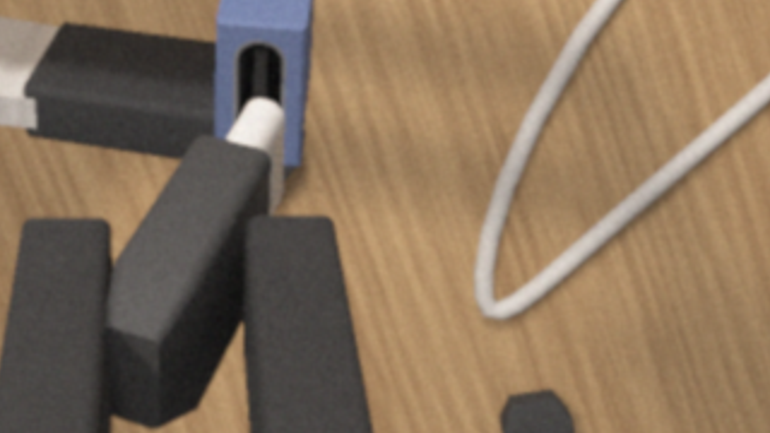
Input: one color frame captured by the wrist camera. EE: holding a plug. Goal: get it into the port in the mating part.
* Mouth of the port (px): (259, 96)
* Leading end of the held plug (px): (264, 151)
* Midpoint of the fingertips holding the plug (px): (178, 287)
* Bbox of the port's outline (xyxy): [236, 43, 282, 147]
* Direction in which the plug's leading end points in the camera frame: [0.40, -0.46, 0.79]
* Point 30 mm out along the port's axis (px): (232, 263)
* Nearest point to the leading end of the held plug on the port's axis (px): (250, 150)
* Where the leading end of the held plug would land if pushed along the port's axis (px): (272, 97)

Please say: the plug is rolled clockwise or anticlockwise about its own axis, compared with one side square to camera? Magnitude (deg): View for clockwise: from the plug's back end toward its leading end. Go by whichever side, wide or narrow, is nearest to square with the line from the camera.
22.3° anticlockwise

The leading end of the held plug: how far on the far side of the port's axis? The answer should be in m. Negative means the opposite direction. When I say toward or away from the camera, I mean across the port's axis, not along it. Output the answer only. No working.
-0.0002

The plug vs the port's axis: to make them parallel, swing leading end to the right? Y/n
No

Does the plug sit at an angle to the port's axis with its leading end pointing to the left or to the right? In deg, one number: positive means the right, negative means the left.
+14.1
